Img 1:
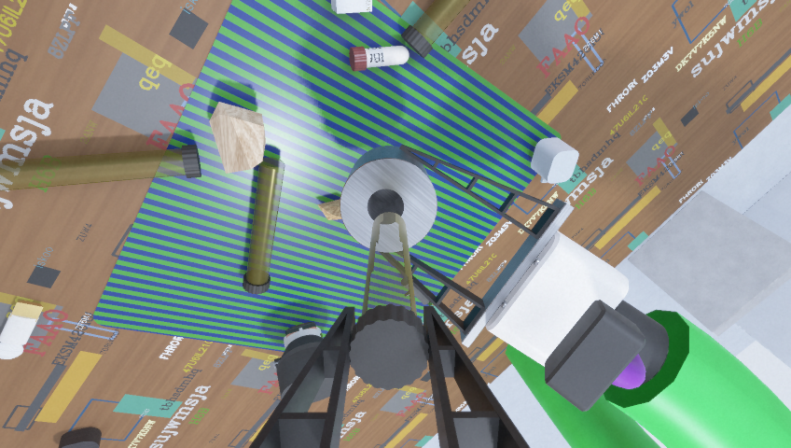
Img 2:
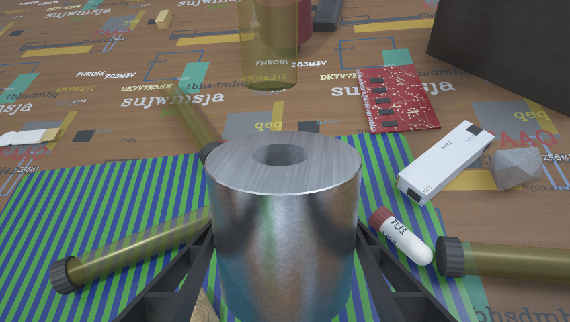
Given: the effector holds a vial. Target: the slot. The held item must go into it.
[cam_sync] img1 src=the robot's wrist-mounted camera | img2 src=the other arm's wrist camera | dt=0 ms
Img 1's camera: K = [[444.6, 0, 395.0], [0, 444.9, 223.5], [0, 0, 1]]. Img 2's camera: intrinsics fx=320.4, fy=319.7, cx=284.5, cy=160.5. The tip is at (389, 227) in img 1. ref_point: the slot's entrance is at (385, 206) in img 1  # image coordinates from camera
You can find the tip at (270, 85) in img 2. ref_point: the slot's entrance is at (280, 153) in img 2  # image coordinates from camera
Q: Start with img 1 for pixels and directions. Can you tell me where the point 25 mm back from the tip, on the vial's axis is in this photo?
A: (389, 243)
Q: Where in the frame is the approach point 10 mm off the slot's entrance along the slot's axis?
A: (385, 211)
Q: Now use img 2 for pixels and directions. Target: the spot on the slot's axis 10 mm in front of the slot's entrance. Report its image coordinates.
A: (280, 127)
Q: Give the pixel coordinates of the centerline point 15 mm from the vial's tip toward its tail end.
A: (268, 35)
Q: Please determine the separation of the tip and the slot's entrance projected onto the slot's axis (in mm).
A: 25.5
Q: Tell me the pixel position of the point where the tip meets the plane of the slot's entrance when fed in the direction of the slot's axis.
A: (272, 158)
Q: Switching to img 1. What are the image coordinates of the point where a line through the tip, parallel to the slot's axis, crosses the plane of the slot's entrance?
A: (389, 214)
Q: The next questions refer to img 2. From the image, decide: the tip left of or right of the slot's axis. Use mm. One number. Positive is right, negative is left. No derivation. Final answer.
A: -2.8
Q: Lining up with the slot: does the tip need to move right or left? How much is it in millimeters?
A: 2.8 mm right
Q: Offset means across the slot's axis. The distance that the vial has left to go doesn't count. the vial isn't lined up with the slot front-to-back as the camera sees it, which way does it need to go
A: back, away from the camera
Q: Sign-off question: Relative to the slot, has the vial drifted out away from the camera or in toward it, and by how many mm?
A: In toward the camera, 4.0 mm
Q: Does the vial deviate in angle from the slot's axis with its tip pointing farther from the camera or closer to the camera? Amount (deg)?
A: 0.0 deg
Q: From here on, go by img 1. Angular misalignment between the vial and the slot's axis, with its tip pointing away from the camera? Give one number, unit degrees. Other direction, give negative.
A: 0.0
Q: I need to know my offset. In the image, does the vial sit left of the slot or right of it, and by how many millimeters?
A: Right of it, 2.1 mm
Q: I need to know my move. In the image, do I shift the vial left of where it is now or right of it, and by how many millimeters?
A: Left of it, 2.1 mm
